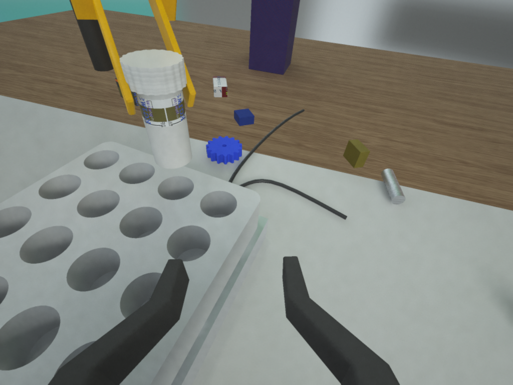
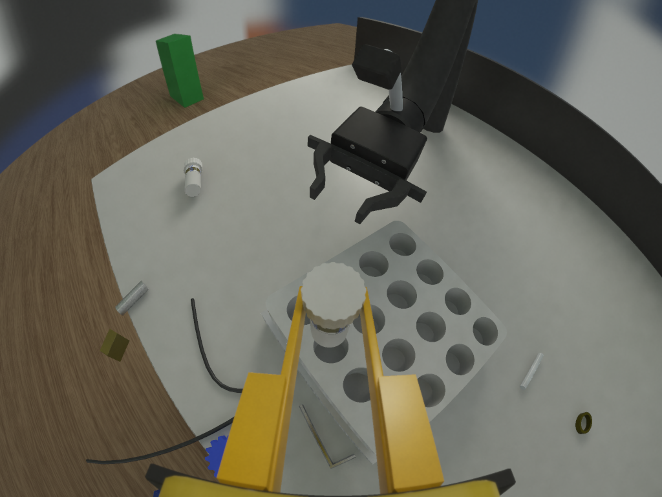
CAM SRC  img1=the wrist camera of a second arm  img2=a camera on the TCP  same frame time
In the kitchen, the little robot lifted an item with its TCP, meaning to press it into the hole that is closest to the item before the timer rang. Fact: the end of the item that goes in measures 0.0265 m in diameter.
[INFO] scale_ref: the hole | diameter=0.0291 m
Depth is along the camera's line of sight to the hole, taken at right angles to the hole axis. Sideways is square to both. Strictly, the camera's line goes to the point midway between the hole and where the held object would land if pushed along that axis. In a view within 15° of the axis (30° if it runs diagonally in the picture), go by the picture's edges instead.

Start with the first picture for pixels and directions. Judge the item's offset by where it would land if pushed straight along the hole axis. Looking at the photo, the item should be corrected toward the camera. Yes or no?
No

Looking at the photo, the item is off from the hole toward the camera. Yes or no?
Yes

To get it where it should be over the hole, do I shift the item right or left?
left
